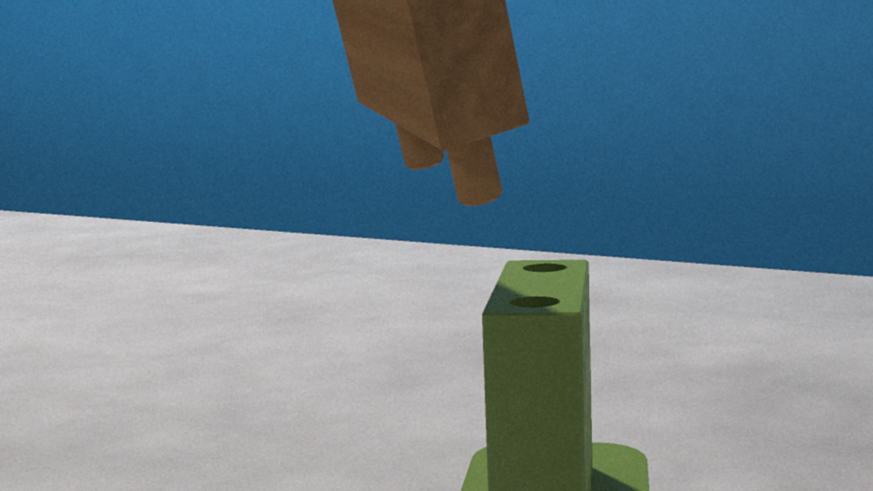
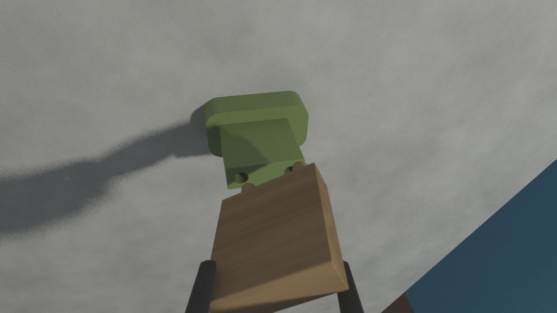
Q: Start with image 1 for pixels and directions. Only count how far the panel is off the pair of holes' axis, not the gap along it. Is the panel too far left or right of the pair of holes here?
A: left
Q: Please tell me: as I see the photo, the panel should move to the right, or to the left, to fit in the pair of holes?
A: To the right
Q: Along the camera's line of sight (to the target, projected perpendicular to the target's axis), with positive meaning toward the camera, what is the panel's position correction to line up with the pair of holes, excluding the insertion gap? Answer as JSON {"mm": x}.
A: {"mm": 2.0}
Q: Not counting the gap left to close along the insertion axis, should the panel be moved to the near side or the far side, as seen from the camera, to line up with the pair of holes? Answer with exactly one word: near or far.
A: near
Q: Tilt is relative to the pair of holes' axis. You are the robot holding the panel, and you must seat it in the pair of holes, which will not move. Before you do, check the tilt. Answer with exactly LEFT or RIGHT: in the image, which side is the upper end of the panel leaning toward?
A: LEFT
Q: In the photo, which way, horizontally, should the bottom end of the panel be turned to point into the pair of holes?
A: Left
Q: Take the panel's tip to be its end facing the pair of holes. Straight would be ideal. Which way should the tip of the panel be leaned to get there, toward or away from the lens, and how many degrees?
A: Toward the lens, 11°
